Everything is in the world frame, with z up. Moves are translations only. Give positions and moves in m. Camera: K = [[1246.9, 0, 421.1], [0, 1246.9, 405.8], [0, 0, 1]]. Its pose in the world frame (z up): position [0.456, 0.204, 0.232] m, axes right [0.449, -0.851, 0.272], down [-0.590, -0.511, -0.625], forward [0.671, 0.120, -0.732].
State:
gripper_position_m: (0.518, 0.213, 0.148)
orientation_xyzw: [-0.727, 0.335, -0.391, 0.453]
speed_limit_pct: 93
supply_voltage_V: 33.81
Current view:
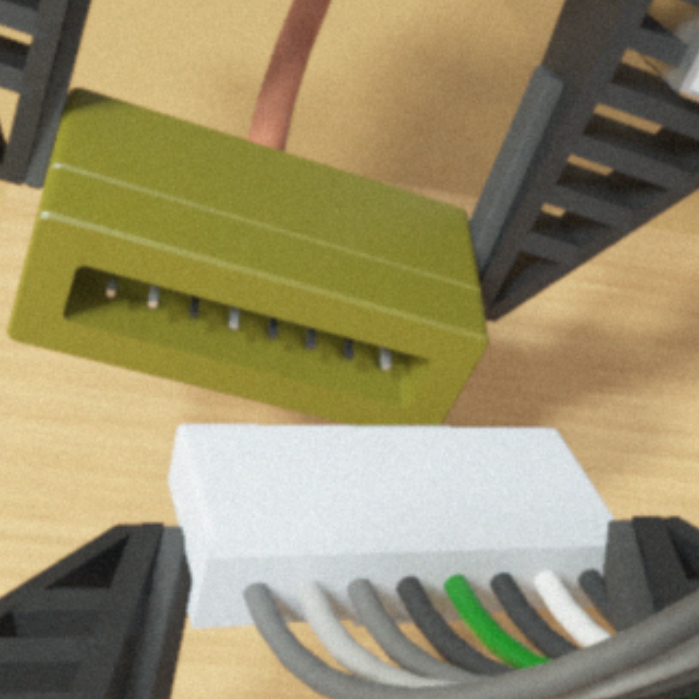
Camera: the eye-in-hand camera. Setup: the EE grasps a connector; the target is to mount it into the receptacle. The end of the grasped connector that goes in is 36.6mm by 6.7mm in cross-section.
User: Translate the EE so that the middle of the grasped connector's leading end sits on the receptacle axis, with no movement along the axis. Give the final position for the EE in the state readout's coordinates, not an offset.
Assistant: (0.512, 0.222, 0.144)
